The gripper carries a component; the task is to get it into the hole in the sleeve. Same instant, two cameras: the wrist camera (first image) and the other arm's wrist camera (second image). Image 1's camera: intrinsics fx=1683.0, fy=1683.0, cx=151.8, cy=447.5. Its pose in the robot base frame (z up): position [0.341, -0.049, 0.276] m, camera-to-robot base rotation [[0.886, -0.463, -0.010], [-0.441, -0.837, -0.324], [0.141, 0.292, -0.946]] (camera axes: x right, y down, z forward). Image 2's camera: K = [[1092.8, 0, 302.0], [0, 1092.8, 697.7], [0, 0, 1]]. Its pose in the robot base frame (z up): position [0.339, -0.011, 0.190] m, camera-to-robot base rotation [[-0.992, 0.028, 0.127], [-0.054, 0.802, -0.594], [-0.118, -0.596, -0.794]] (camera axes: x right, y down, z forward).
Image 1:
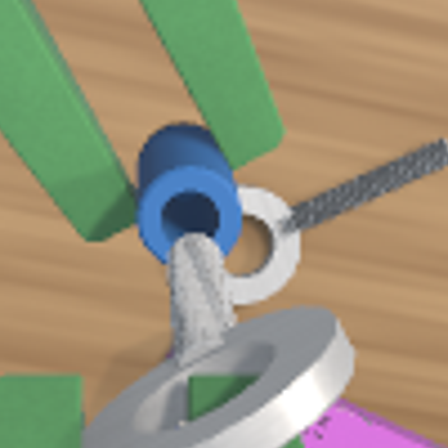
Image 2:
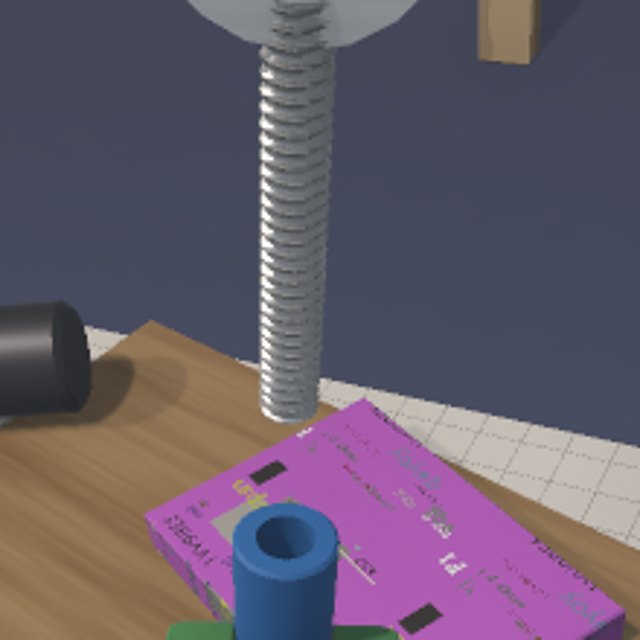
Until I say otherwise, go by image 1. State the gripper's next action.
It's lined up and straight, so slide it straight in.
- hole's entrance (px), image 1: (190, 220)
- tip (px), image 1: (195, 260)
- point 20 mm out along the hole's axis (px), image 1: (197, 274)
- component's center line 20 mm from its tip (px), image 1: (203, 326)
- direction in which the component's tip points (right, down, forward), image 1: [-0.01, -0.36, 0.93]
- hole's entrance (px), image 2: (286, 537)
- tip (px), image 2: (289, 406)
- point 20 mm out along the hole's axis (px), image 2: (290, 358)
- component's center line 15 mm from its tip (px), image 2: (293, 238)
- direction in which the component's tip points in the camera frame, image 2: [-0.03, 0.59, 0.80]
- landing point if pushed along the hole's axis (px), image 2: (286, 537)
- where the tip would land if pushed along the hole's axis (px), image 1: (190, 220)
